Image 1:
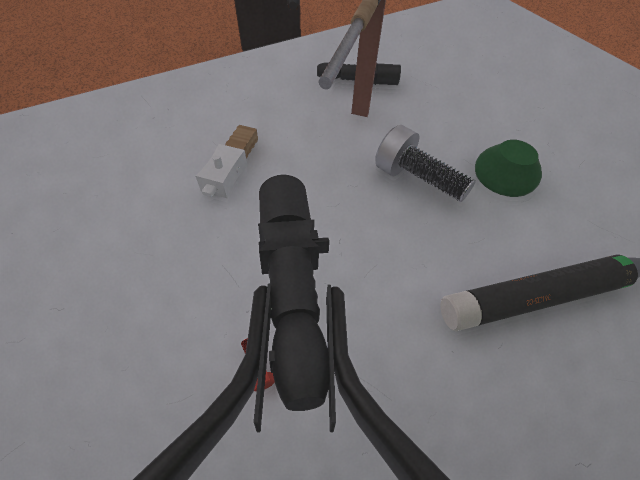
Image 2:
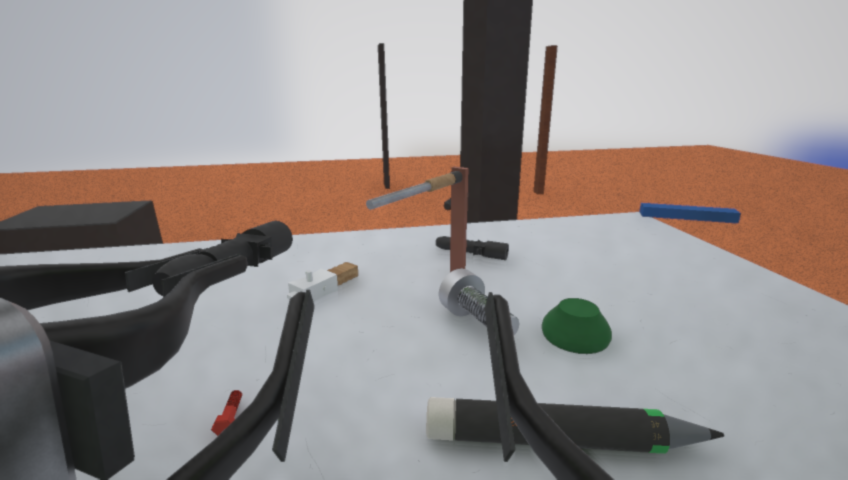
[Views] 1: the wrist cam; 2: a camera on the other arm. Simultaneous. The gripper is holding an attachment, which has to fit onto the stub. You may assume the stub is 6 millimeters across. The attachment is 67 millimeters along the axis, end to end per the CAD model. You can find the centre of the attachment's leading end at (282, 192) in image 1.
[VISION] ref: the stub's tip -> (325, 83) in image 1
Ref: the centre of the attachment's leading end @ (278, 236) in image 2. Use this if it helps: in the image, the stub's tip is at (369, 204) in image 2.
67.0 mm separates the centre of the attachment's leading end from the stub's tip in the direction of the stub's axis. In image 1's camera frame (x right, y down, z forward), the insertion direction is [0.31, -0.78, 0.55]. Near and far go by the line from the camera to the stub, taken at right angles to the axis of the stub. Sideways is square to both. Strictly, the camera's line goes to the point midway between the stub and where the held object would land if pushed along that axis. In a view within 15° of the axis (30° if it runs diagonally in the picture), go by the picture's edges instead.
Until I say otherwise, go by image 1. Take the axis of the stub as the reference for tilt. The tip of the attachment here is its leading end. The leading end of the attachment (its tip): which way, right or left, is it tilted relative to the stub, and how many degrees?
Left, 20.5°

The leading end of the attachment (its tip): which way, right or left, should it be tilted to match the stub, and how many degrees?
Right, 20.5°

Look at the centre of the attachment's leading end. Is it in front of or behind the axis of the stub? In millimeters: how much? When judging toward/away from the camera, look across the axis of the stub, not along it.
In front, 3.9 mm

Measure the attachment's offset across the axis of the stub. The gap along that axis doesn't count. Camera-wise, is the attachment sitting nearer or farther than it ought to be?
nearer

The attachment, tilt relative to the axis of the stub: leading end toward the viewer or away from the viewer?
Away

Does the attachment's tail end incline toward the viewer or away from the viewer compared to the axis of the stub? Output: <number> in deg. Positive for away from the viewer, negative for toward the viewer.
-17.7
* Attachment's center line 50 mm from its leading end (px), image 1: (297, 329)
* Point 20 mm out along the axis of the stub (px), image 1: (310, 109)
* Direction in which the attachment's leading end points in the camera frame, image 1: [-0.14, -0.74, 0.66]
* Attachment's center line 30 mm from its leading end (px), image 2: (237, 253)
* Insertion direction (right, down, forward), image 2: [0.61, -0.29, 0.74]
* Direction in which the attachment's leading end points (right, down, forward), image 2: [0.21, -0.23, 0.95]
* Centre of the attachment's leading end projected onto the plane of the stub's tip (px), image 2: (377, 204)
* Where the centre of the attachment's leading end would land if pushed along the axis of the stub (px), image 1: (339, 83)
